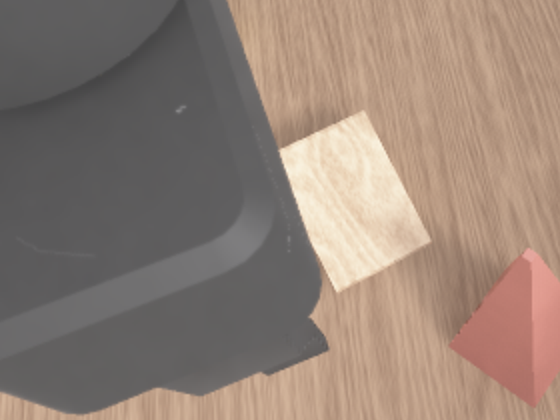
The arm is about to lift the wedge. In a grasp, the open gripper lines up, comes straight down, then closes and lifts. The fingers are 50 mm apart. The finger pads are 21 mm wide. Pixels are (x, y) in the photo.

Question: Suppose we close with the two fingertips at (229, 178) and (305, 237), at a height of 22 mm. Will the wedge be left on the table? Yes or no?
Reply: Yes
